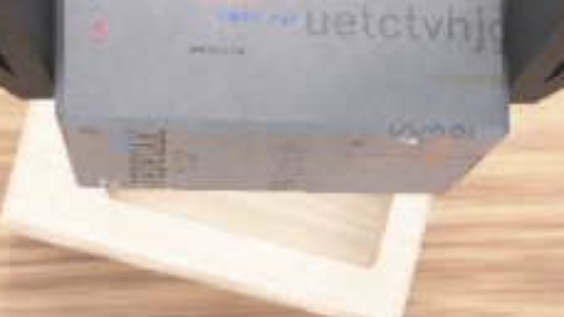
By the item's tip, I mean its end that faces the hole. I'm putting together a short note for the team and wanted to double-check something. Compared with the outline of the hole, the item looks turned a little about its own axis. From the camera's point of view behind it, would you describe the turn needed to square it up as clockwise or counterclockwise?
Clockwise
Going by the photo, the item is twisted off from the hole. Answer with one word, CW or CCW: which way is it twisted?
CCW
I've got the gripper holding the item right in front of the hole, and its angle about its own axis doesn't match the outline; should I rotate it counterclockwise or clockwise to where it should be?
Rotate it 14.6° clockwise.
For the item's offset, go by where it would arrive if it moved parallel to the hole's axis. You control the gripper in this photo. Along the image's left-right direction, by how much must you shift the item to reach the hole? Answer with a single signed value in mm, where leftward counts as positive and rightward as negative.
-3.7 mm
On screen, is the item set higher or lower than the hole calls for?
higher
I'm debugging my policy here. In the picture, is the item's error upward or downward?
Upward
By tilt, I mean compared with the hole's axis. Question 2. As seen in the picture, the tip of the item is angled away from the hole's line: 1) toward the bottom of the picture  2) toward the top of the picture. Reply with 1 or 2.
1
